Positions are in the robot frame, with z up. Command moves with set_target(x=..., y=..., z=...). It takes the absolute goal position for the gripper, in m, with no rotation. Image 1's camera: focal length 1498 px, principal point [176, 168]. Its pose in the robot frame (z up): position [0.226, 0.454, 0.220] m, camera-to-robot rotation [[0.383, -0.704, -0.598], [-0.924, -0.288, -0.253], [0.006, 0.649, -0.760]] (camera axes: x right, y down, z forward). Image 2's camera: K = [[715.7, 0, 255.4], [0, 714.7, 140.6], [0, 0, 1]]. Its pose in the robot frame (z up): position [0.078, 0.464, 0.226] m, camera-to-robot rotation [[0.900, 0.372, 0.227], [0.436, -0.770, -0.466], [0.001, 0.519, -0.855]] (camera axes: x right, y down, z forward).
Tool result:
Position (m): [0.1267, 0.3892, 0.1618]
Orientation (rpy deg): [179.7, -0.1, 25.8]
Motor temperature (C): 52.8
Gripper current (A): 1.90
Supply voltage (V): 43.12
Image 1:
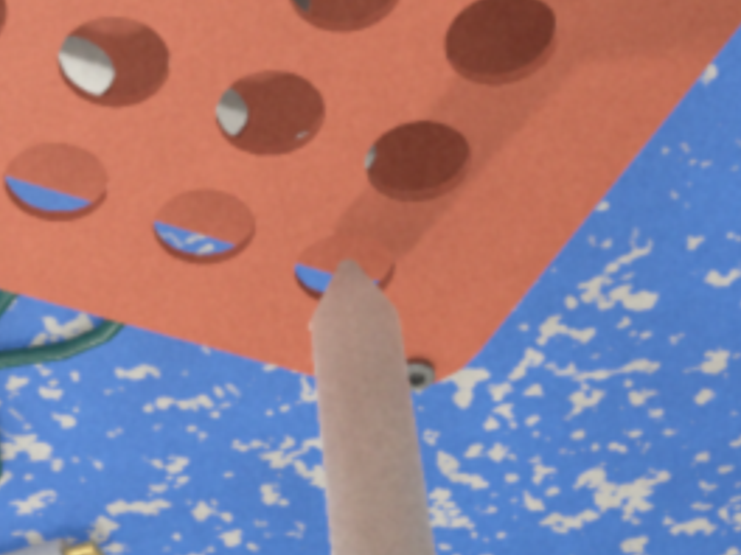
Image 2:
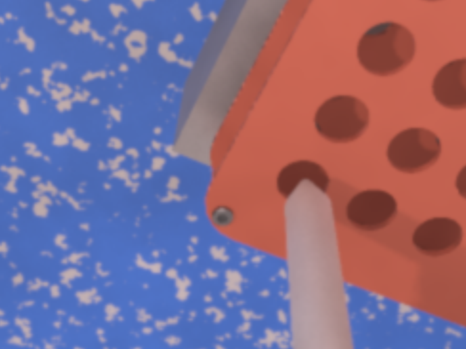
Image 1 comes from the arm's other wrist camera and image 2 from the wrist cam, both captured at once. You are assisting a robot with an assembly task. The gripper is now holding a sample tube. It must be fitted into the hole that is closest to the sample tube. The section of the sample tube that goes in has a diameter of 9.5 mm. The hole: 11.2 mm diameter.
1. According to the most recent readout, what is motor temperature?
52.8 C
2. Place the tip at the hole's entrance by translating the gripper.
set_target(x=0.1260, y=0.3892, z=0.1616)
